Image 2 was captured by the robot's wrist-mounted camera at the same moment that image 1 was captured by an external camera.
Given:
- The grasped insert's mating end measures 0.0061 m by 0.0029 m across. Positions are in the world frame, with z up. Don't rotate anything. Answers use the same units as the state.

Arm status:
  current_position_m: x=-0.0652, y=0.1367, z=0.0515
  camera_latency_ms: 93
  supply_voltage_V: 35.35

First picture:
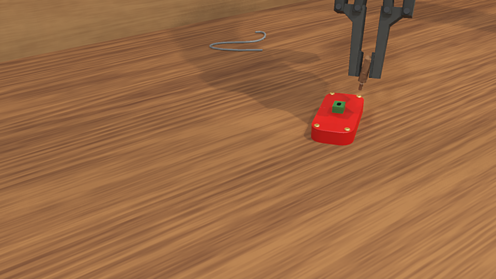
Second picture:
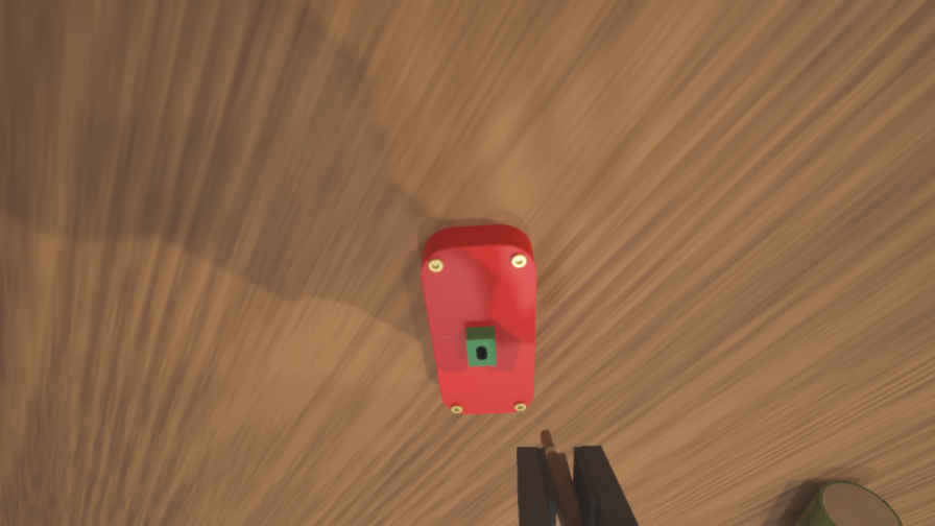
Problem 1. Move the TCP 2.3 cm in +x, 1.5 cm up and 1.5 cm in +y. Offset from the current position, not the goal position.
x=0.0230, y=0.0150, z=0.0150
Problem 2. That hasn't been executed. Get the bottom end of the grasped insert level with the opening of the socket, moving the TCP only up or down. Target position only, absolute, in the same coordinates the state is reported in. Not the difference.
x=-0.0652, y=0.1367, z=0.0293
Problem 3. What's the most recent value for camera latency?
93 ms
